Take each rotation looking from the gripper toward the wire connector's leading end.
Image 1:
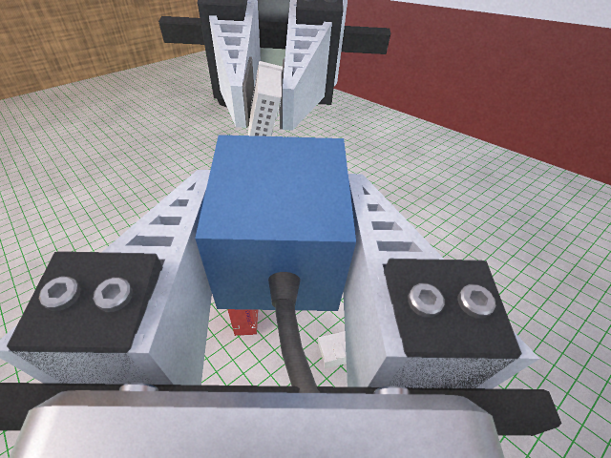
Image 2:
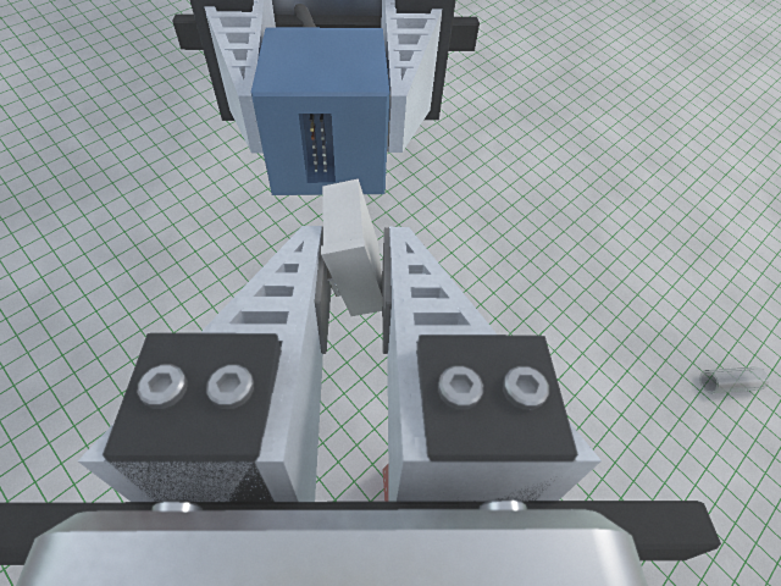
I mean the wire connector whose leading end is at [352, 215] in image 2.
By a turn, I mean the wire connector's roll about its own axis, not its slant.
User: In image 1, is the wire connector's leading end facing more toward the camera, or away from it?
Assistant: Toward
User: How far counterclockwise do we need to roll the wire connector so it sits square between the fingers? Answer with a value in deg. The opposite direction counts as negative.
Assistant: -13
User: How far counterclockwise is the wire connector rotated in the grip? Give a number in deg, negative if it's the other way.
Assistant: 13
